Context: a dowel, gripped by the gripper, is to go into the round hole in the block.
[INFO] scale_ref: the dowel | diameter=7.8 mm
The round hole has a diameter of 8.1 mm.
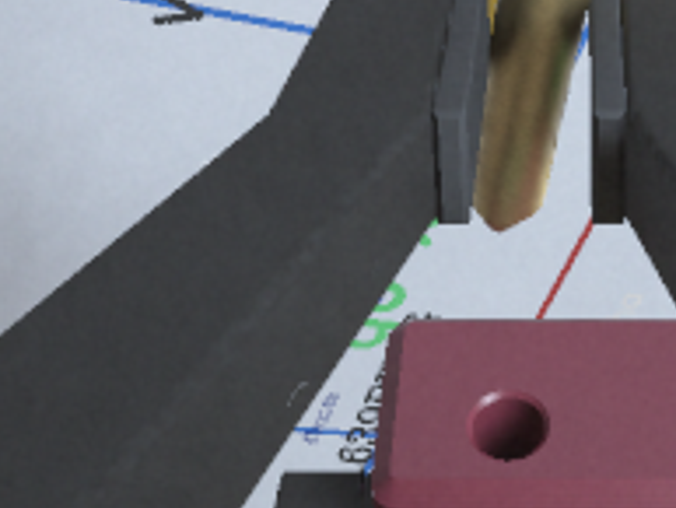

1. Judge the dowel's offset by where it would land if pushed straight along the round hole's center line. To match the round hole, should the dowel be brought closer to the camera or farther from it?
Closer
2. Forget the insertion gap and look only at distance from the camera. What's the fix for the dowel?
Move it toward the camera.
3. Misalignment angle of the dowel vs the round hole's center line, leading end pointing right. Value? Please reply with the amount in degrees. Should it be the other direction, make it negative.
-9.9
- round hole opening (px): [508, 425]
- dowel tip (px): [498, 223]
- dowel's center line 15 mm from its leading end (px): [519, 115]
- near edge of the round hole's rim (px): [510, 456]
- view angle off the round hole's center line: 34.1°
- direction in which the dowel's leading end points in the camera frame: [-0.16, 0.73, 0.66]
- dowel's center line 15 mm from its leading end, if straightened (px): [491, 114]
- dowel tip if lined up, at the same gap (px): [497, 249]
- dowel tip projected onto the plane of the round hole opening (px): [508, 399]
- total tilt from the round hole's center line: 9.9°
